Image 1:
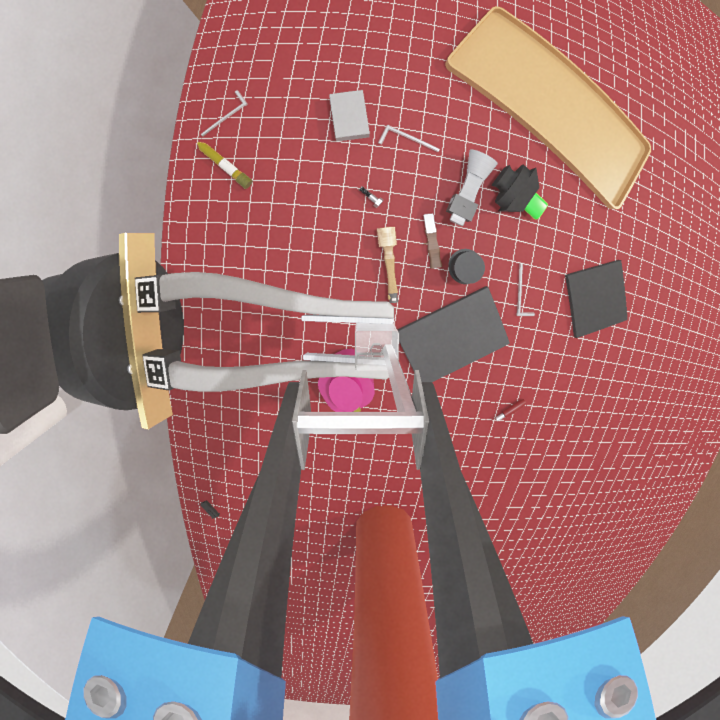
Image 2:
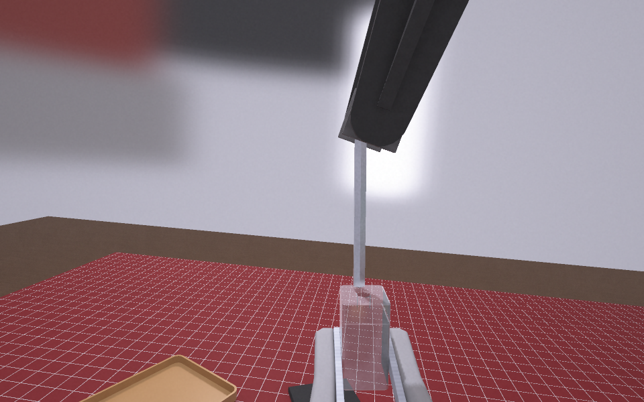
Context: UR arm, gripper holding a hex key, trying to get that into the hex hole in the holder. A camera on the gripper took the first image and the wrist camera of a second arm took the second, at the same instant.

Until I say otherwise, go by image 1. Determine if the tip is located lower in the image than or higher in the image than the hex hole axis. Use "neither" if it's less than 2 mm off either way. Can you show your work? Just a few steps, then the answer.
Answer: Tip at [388, 349], hex hole at [376, 351]
Gap along the axis ≈ 1.0 mm
Pushed straight in, it lands at [387, 348]
Its miss has a component of 3.3 px toward the top of the picture
Scale that way ≈ 3.06 px/mm
Offset = 3.3 / 3.06 = 1.1 mm
=> neither
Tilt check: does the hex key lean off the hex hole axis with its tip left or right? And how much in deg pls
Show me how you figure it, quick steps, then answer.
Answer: Tip at [388, 349]
50 mm back along its center line: [407, 412]
If it were straight, that would be at [407, 413]
The difference has a component of 0.0 px right
At about 5.41 px/mm, that's 0.0 / 5.41 = 0.0 mm
Its back end leans asin(0.0 / 50) = 0° that way
=> 0°
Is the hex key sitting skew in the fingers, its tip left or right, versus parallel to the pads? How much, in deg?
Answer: 0°
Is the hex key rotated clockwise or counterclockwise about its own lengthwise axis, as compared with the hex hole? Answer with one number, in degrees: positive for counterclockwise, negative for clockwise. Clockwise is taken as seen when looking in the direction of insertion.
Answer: 0
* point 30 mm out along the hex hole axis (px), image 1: [382, 381]
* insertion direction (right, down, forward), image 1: [0.00, -0.27, 0.96]
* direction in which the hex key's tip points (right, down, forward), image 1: [0.00, -0.26, 0.96]
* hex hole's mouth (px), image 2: [363, 293]
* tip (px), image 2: [358, 285]
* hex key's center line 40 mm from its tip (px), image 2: [360, 149]
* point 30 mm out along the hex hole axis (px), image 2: [365, 190]
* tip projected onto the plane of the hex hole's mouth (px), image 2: [358, 289]
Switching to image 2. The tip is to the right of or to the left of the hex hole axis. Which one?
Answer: left
